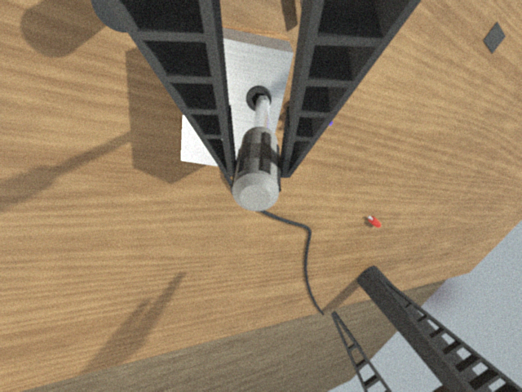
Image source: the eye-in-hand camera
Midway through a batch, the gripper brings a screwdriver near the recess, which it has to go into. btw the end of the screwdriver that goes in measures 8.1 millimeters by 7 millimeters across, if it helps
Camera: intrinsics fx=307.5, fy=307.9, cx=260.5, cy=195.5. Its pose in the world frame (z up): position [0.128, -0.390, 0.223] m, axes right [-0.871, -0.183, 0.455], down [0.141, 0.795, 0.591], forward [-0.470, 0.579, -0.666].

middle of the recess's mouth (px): x=258, y=99
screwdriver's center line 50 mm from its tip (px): x=260, y=133
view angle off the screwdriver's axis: 18 degrees
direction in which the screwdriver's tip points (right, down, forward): [0.03, -0.58, 0.81]
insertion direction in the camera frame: [0.01, -0.59, 0.81]
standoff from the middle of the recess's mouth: 0.0 cm
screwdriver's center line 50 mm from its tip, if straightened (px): x=263, y=134
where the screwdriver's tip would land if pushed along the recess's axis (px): x=263, y=100
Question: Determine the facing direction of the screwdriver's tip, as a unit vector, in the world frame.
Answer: [-0.49, 0.00, -0.87]
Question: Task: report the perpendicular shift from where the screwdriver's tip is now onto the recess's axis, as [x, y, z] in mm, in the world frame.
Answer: [2.5, -0.1, -1.3]
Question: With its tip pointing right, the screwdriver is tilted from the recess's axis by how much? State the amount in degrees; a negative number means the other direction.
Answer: +1
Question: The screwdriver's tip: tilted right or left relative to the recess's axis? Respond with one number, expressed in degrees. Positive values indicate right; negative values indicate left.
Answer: +1
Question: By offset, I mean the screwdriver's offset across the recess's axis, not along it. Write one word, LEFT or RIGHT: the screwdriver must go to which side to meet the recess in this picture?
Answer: LEFT
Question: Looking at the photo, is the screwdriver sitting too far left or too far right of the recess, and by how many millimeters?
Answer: Too far right, 3 mm
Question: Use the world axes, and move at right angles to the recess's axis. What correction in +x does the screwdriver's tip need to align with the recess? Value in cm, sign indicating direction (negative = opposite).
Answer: +0.3
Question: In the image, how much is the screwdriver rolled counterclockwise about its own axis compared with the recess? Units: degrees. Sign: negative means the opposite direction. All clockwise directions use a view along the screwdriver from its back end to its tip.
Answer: +9
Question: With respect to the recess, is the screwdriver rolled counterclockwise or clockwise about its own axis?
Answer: counterclockwise
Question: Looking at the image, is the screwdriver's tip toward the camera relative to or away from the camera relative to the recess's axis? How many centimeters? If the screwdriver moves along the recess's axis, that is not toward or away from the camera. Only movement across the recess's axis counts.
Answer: away, 0.1 cm
